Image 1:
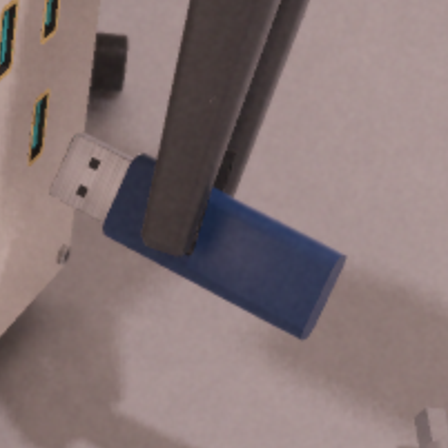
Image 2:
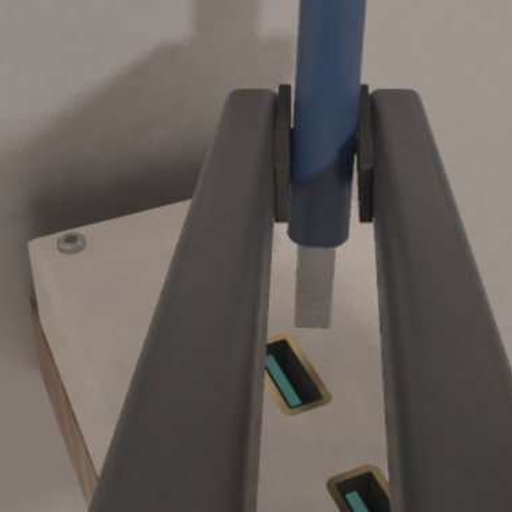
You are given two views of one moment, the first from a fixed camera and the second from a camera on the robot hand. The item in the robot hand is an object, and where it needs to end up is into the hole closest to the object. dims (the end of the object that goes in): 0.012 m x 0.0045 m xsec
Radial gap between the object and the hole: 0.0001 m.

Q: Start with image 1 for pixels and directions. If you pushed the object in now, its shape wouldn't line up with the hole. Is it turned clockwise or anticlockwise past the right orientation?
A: It's turned clockwise past it.

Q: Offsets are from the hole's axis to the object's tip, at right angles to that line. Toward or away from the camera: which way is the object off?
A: Toward the camera

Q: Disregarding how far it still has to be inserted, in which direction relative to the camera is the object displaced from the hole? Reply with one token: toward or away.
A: toward

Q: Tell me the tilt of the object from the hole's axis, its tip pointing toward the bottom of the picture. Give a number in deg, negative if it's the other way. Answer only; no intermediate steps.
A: -9

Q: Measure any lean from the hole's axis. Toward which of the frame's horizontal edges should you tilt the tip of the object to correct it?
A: Toward the bottom edge

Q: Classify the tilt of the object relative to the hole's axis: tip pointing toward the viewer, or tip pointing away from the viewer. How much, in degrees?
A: 2° away
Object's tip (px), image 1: (66, 163)
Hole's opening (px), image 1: (38, 127)
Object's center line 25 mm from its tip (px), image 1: (188, 226)
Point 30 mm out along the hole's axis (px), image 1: (194, 178)
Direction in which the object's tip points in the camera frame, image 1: [-0.82, -0.42, 0.39]
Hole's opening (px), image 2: (287, 372)
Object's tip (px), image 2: (312, 303)
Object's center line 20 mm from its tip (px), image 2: (321, 159)
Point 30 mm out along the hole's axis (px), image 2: (283, 175)
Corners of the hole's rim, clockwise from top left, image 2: (252, 348), (285, 338), (324, 398), (289, 410)
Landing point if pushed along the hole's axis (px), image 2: (312, 350)
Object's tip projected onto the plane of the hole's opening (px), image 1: (25, 149)
